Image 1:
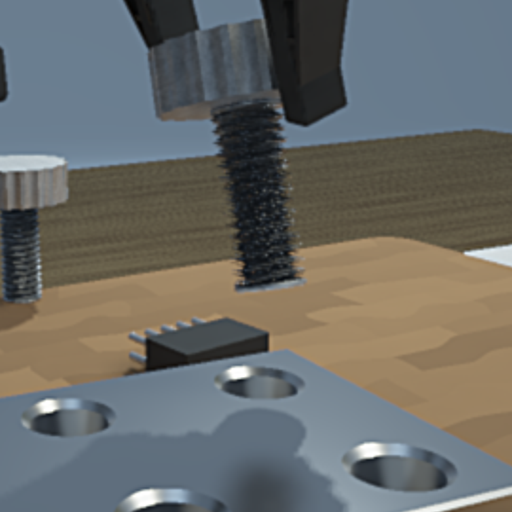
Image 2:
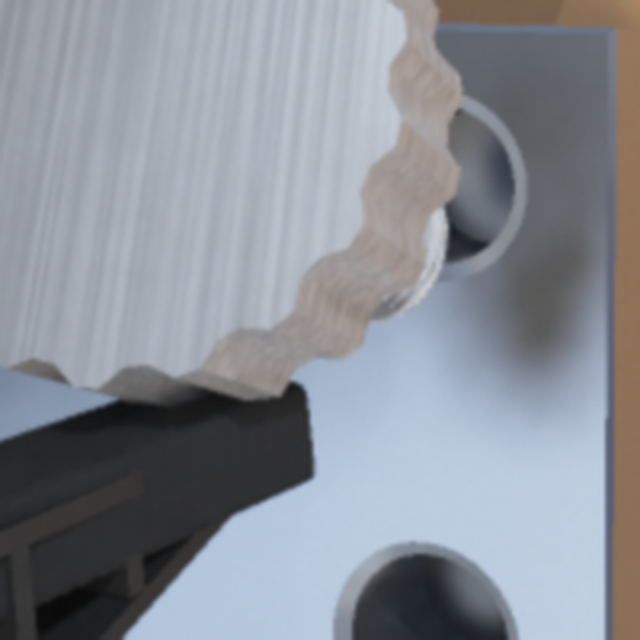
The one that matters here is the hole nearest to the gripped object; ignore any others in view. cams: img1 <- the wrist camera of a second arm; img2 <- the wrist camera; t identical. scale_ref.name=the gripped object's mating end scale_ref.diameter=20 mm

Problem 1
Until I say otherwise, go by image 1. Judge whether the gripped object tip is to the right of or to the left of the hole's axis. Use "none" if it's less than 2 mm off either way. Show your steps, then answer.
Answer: Tip at (270, 288), hole at (259, 382)
Gap along the axis ≈ 28.5 mm
Pushed straight in, it lands at (269, 388)
Its miss has a component of 10.1 px to the right
Scale that way ≈ 3.72 px/mm
Offset = 10.1 / 3.72 = 2.7 mm
=> right

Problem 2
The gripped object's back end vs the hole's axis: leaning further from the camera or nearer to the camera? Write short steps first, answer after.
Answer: If it were straight, the gripped object would be seen about 74° from end-on
It's seen about 87° from end-on
Its back end leans 87 - 74 = 13° further from the camera, so its tip points nearer to the camera
=> further

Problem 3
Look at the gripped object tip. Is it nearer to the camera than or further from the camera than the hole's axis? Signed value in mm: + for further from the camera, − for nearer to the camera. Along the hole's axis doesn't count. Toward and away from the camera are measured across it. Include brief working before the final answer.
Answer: Image 1: tip at (270, 288), hole at (259, 382)
Image 2: tip at (367, 240), hole at (433, 184)
Let g be the gap along the axis, d the offset away from image 1's camera, and s the offset to the right in image 1
s ≈ 2.7 mm
In image 1 it looks 25.2 mm out along the axis: 0.93 g + 0.36 d = 25.2
In image 2 it looks 8.7 mm out along the axis: 0.27 g - 0.7 d - 0.66 s = 8.7
Solving: g = 28.6 mm, d = -3.9 mm
=> -3.9

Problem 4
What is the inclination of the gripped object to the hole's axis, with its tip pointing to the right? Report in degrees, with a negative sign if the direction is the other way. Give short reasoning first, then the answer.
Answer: Tip at (270, 288)
50 mm back along its center line: (244, 104)
If it were straight, that would be at (273, 101)
The difference has a component of 29.2 px to the left
At about 3.88 px/mm, that's 29.2 / 3.88 = 7.5 mm
Its back end leans asin(7.5 / 50) = 9° that way, so its tip points to the right
=> 9

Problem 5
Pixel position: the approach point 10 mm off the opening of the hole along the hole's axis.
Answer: (259, 348)

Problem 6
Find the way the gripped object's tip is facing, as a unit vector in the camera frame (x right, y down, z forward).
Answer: [0.13, 0.99, -0.03]

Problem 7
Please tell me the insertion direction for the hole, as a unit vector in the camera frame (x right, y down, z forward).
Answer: [0.04, 0.98, 0.21]

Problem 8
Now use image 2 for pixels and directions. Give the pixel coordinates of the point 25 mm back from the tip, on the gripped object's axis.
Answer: (295, 193)

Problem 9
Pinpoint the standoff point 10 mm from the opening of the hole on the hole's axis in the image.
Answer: (411, 189)

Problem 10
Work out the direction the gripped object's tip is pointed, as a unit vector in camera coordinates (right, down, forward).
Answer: [0.35, 0.37, 0.86]

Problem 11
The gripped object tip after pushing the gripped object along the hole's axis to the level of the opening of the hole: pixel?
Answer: (433, 222)
